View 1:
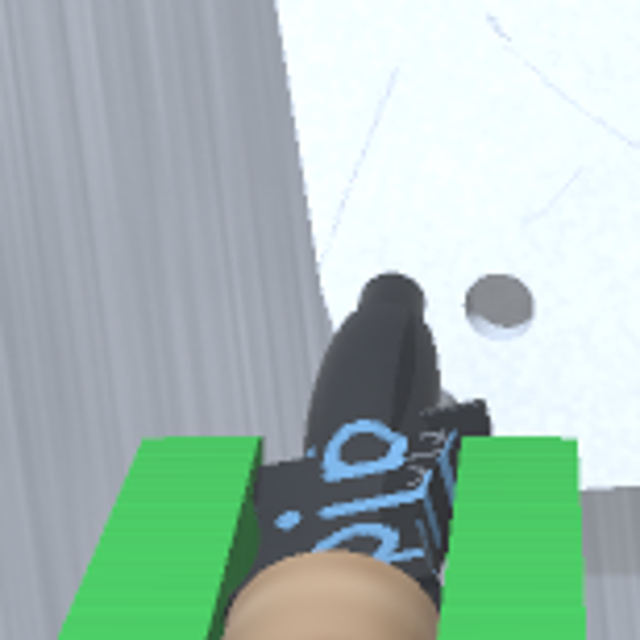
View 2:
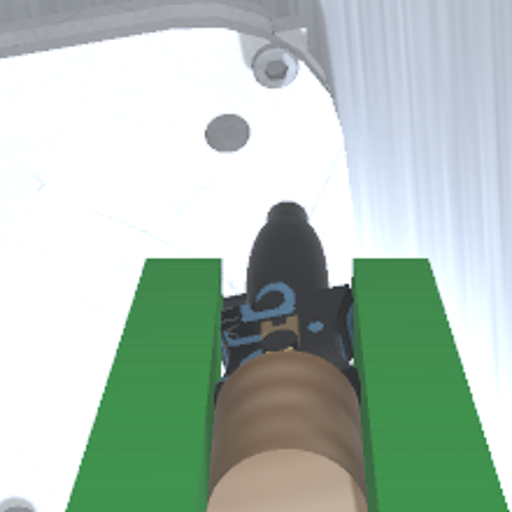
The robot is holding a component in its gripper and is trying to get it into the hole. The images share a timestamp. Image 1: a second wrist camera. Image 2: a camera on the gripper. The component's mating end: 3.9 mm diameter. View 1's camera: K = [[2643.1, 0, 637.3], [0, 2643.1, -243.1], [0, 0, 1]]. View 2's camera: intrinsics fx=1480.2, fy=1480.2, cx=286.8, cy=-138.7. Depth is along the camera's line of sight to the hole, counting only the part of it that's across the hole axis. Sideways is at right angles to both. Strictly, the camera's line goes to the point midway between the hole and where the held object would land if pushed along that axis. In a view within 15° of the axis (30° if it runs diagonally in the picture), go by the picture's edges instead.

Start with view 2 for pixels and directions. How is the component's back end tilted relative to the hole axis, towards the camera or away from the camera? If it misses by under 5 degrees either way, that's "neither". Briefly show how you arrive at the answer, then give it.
Tip at [287, 219]
30 mm back along its center line: [287, 408]
If it were straight, that would be at [334, 462]
The difference has a component of 56.4 px towards the camera
At about 10.53 px/mm, that's 56.4 / 10.53 = 5.4 mm
Its back end leans asin(5.4 / 30) = 10° that way, so its tip points away from the camera
Answer: towards
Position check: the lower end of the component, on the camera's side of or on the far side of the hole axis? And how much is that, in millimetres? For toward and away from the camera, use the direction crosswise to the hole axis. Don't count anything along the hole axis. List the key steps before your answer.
View 2: tip at [287, 219], hole at [227, 133]
View 1: tip at [392, 300], hole at [499, 307]
Let g be the gap along the axis, d the offset away from view 2's camera, and s the offset to the right in view 2
s ≈ 4.2 mm
In view 2 it looks 8.6 mm out along the axis: 0.54 g + 0.84 d - 0.02 s = 8.6
In view 1 it looks 2.2 mm out along the axis: 0.4 g - 0.78 d + 0.47 s = 2.2
Solving: g = 9.2 mm, d = 4.4 mm
Answer: 4.4 mm to the far side
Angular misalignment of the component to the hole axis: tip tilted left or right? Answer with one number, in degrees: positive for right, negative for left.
5
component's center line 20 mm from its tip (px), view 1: [358, 505]
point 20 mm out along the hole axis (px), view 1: [437, 444]
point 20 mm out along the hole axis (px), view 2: [246, 262]
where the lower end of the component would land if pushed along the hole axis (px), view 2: [276, 163]
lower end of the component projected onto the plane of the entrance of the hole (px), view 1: [423, 245]
